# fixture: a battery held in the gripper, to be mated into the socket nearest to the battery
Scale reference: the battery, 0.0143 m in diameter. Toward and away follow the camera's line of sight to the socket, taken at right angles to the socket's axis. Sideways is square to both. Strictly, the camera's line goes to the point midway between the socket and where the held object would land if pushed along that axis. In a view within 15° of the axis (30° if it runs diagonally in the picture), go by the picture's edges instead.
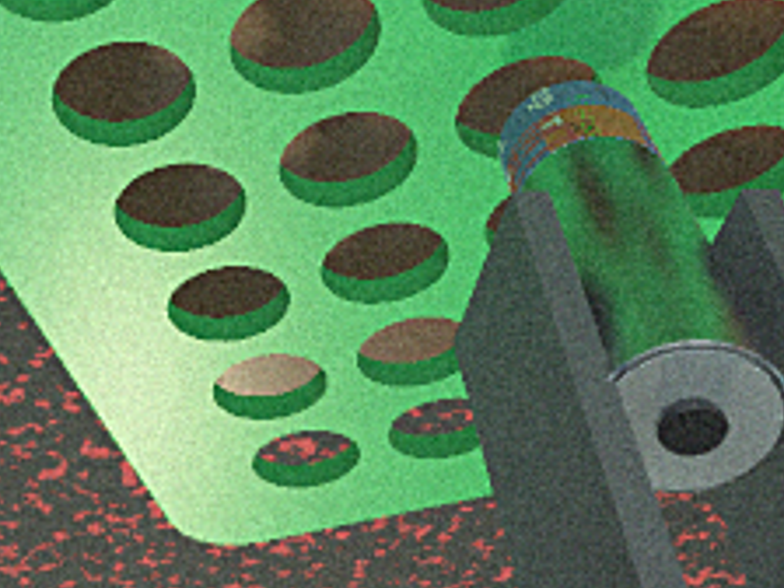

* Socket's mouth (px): (529, 109)
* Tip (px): (569, 142)
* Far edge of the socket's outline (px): (545, 153)
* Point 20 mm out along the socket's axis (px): (579, 251)
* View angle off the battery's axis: 27°
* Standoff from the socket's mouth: 5 mm
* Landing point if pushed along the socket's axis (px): (558, 112)
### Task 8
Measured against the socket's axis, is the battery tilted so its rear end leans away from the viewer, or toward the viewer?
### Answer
Toward
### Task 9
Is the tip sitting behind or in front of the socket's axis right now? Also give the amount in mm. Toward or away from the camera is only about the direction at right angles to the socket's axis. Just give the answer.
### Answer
2 mm behind
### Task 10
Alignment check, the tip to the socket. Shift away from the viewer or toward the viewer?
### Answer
Toward
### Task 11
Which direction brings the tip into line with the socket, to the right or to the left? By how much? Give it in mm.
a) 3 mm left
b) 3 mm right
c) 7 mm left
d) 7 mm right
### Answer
a
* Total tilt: 22°
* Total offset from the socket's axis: 3 mm
